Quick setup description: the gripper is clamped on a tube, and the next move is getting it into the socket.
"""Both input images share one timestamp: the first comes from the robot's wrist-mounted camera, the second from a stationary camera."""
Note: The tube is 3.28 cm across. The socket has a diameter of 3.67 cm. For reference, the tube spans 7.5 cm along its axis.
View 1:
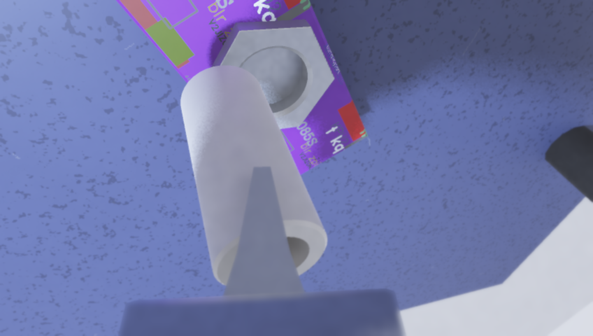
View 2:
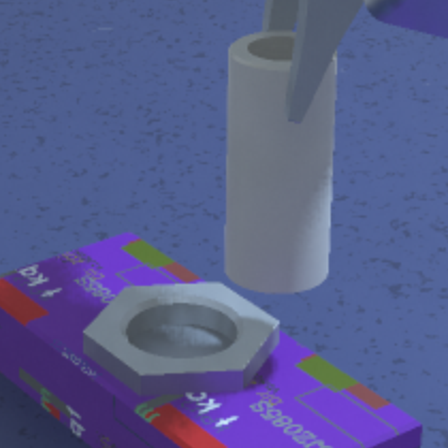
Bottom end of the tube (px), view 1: (223, 101)
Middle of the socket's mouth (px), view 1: (273, 85)
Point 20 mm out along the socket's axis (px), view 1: (285, 108)
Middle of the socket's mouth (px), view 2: (181, 325)
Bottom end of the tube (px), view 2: (276, 269)
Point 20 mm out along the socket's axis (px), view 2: (182, 272)
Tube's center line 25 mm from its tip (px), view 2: (278, 198)
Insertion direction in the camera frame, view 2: [0.00, 0.89, 0.46]
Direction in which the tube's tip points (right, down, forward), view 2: [0.00, 0.90, 0.43]
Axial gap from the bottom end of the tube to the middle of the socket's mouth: 25.7 mm
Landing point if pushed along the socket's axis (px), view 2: (273, 339)
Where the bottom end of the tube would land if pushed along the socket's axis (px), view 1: (212, 69)
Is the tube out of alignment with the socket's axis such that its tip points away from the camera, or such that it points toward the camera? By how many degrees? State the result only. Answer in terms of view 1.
Toward, 2 degrees
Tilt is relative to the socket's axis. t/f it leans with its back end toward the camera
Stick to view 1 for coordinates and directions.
false
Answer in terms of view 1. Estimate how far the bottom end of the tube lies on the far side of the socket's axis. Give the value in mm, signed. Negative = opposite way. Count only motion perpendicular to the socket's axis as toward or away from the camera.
-20.3
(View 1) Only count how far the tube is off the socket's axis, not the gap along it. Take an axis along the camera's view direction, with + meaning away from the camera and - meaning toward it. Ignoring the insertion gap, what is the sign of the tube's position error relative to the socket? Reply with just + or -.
-
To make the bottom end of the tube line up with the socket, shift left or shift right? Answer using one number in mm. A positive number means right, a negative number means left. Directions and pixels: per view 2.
-30.1
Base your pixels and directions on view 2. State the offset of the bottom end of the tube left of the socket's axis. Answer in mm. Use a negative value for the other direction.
-30.1
